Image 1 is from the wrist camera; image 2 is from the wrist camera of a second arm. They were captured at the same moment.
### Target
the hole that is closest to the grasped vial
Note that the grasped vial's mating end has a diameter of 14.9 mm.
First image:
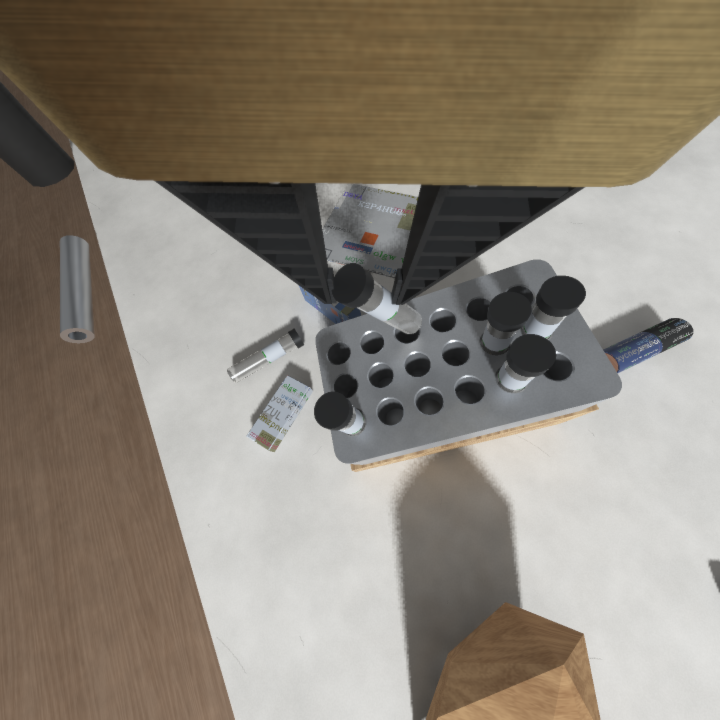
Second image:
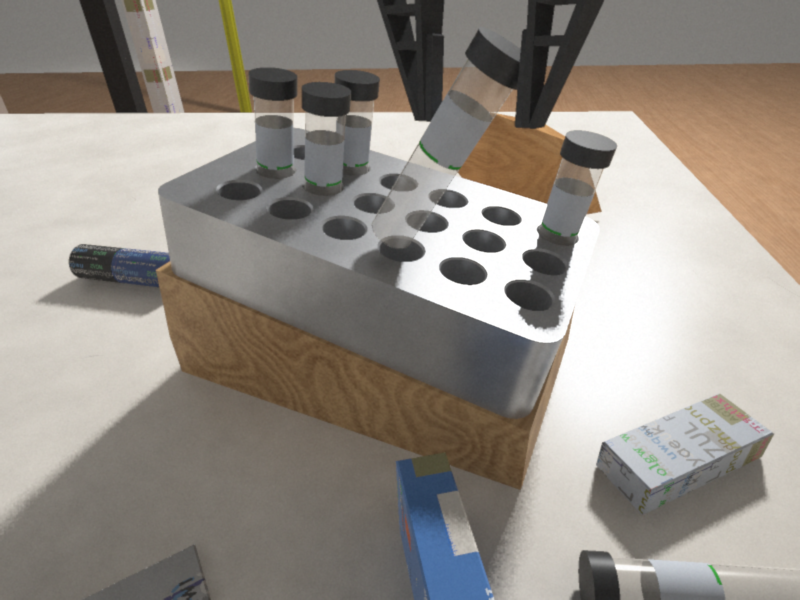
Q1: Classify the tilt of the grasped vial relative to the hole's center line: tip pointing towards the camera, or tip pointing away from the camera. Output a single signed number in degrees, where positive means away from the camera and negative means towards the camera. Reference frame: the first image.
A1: 8

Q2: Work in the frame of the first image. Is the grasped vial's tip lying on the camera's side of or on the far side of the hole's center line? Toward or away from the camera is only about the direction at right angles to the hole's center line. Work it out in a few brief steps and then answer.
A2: The first image: tip at (411, 322), hole at (406, 331)
The second image: tip at (389, 234), hole at (401, 248)
Let g be the gap along the axis, d the offset away from the first image's camera, and s the offset to the right in the first image
s ≈ 3.8 mm
In the first image it looks 4.7 mm out along the axis: 0.44 g + 0.9 d - 0.02 s = 4.7
In the second image it looks 3.9 mm out along the axis: 0.85 g - 0.48 d + 0.24 s = 3.9
Solving: g = 5.1 mm, d = 2.8 mm
Answer: far side

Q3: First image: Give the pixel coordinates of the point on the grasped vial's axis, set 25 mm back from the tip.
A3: (393, 311)

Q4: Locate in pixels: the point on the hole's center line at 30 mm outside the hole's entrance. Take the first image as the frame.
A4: (401, 307)

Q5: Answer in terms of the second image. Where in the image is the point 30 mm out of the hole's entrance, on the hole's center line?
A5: (413, 168)

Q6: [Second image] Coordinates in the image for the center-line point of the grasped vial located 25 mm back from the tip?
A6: (426, 177)

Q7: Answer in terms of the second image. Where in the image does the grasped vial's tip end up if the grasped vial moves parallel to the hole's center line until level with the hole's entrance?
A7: (388, 247)

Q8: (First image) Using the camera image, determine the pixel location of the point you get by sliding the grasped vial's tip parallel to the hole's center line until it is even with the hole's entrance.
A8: (411, 326)
